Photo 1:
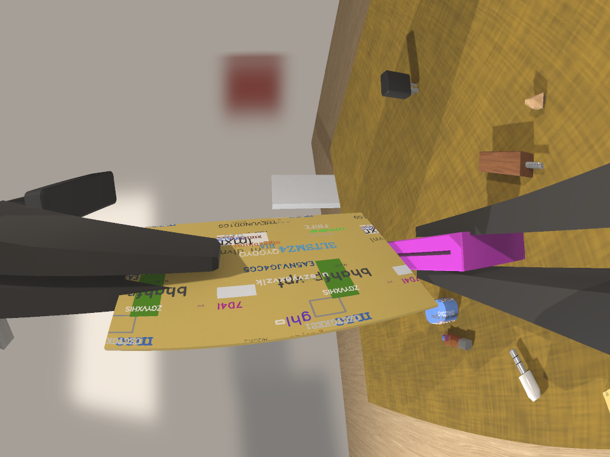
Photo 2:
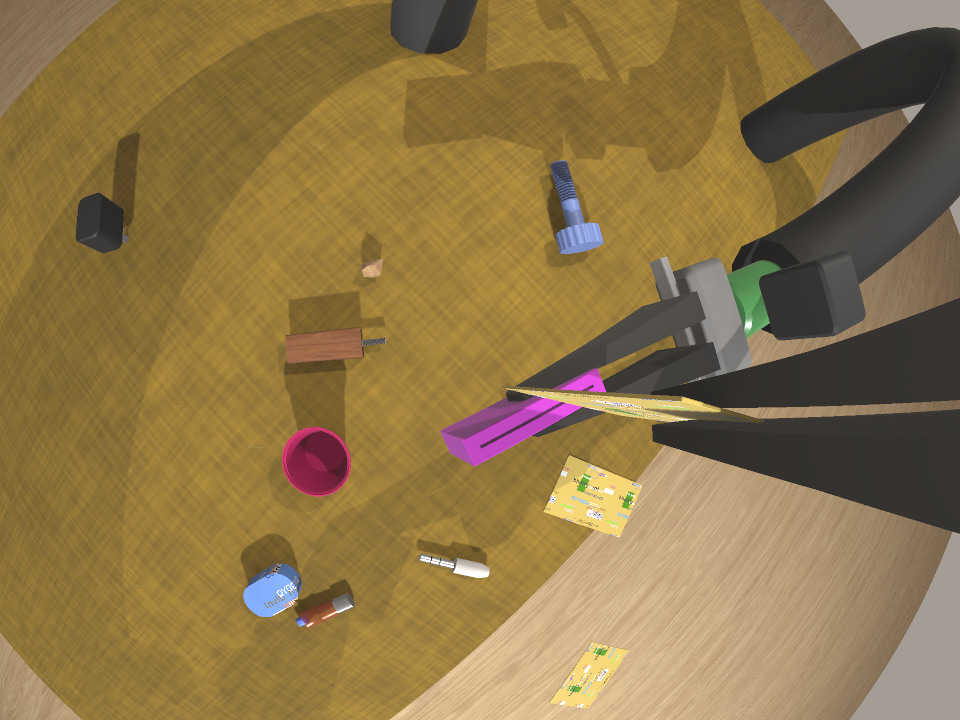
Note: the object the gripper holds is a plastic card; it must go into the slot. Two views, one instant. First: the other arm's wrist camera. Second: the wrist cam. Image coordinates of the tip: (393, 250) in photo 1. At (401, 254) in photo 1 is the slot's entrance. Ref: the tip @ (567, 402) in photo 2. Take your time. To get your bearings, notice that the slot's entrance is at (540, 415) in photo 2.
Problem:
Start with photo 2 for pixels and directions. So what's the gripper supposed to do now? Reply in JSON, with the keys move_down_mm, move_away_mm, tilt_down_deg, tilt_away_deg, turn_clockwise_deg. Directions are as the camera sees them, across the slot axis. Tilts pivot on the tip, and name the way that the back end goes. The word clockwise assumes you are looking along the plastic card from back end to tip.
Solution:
{"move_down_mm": 5.8, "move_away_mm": -6.4, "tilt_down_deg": -2, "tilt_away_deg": -1, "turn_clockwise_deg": -37}

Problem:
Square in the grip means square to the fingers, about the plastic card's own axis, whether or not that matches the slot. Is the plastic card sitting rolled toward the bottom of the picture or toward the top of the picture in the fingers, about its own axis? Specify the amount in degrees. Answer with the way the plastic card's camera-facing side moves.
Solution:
up, 15°

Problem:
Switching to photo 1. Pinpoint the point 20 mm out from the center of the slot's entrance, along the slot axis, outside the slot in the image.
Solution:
(355, 258)

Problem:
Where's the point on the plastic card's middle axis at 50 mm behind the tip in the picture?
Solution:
(243, 266)

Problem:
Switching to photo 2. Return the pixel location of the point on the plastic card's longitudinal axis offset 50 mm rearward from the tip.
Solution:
(656, 411)

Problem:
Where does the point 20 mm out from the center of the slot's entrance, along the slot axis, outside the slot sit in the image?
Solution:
(565, 417)

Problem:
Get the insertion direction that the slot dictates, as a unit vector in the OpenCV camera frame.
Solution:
[-0.31, 0.07, 0.95]

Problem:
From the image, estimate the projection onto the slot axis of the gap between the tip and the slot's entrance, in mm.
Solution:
9 mm

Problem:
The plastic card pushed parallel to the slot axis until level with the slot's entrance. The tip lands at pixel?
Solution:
(556, 401)

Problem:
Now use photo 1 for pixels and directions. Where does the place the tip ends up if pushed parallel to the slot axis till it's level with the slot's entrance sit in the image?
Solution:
(414, 249)

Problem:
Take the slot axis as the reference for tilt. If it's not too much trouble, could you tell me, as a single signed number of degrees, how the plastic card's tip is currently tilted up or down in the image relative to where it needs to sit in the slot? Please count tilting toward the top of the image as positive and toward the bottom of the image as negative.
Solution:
+2°

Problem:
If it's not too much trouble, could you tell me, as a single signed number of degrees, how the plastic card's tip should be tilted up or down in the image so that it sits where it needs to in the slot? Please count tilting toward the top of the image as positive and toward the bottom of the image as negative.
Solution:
-2°
